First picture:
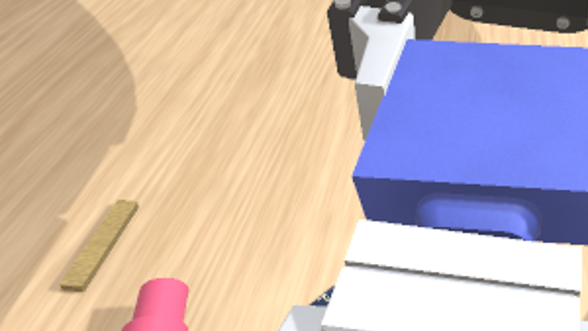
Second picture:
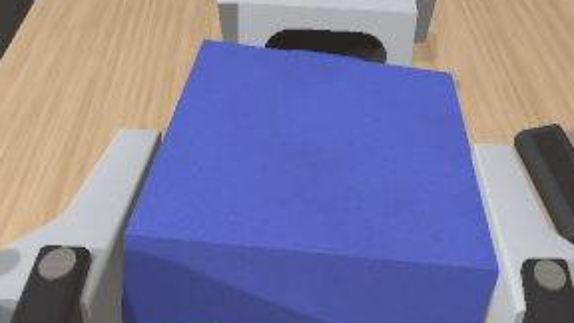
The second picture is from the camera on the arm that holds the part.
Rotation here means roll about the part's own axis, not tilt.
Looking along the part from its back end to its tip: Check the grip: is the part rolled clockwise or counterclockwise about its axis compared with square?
Clockwise

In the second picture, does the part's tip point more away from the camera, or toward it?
Away

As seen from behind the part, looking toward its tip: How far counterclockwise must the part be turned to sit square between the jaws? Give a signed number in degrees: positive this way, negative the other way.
6

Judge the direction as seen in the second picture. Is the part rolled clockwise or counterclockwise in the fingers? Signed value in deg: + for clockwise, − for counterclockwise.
6

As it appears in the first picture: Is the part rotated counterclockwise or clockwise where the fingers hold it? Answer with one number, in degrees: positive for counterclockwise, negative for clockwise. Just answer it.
6
